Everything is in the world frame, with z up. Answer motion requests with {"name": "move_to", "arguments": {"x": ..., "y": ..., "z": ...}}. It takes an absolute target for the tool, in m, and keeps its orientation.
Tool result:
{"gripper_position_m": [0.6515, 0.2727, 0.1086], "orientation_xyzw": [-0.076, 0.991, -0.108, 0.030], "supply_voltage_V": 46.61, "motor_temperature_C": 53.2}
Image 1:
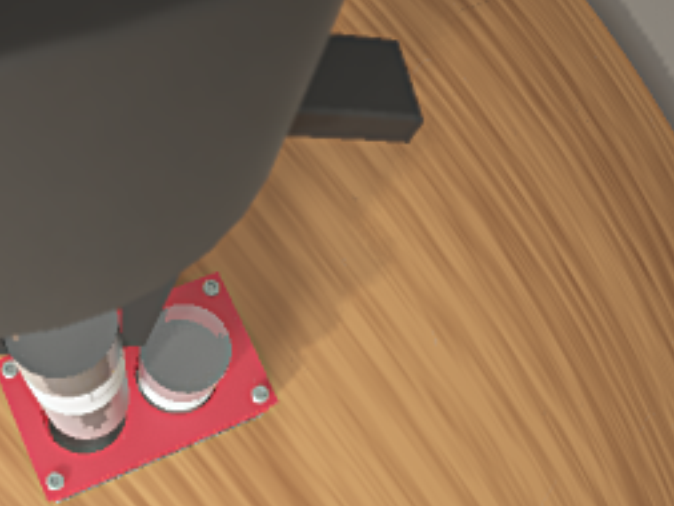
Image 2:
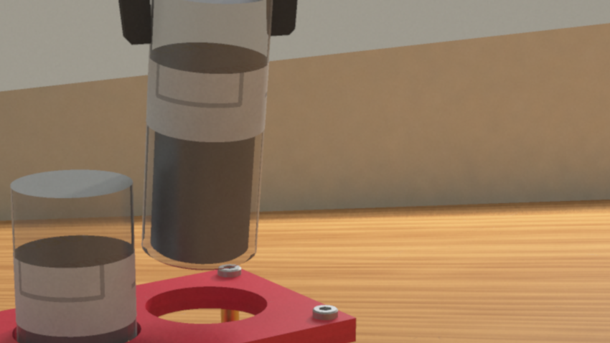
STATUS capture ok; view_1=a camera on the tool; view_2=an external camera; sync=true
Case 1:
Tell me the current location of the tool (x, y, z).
[0.6515, 0.2727, 0.1086]
